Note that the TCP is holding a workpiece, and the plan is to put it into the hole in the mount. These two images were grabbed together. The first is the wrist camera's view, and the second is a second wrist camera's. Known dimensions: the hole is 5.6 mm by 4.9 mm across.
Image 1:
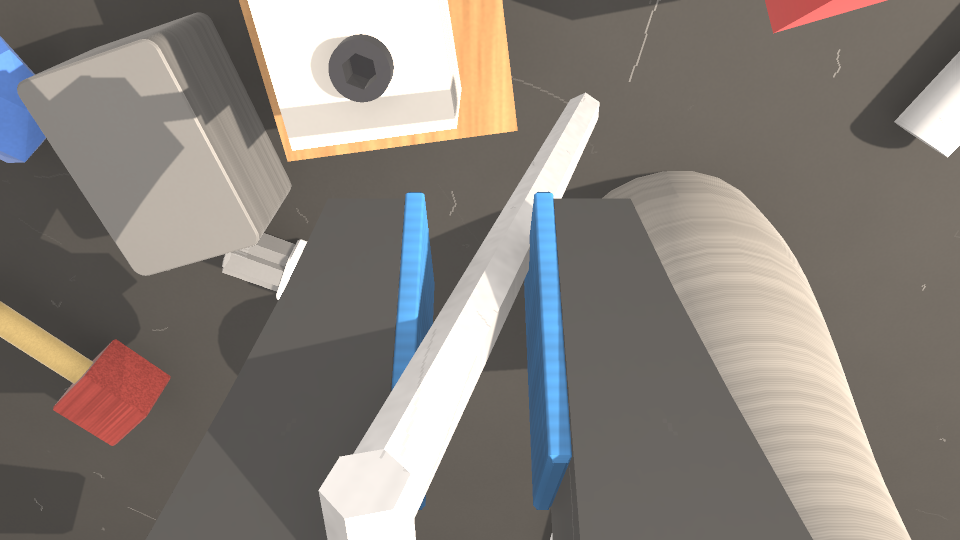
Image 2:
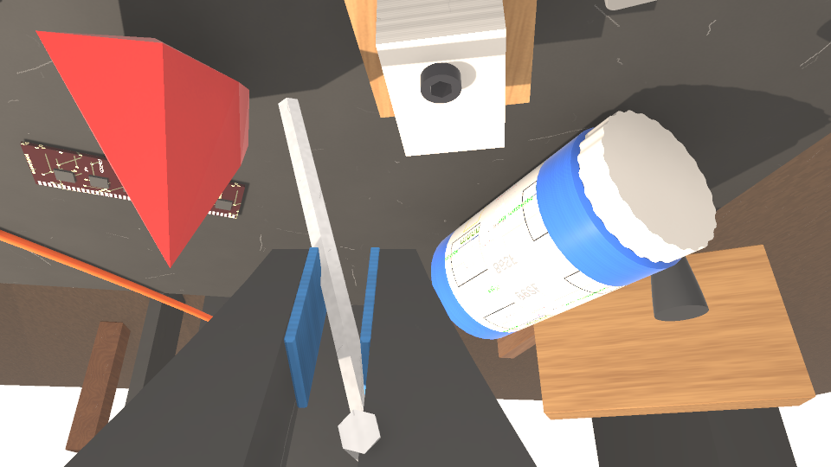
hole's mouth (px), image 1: (359, 71)
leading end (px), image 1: (584, 108)
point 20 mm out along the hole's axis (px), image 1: (333, 111)
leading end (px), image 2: (288, 104)
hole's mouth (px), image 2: (441, 89)
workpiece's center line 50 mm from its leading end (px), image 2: (339, 310)
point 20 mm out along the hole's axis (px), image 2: (444, 160)
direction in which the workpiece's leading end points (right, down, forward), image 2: [-0.29, -0.84, 0.45]
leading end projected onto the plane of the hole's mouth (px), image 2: (292, 80)
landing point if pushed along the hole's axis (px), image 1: (578, 94)
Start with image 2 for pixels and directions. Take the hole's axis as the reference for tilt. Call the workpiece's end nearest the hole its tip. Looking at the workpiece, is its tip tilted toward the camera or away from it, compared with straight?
away
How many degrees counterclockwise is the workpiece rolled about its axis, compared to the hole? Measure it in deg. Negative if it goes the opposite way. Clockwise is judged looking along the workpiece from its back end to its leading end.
-8
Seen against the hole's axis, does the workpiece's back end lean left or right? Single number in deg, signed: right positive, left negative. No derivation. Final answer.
16
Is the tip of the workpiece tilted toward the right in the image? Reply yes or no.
no
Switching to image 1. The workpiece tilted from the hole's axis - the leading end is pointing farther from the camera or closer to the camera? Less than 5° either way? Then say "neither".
neither
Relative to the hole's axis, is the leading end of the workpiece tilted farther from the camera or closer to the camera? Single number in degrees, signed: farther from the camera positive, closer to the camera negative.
-2
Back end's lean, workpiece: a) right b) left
b
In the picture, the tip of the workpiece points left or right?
right
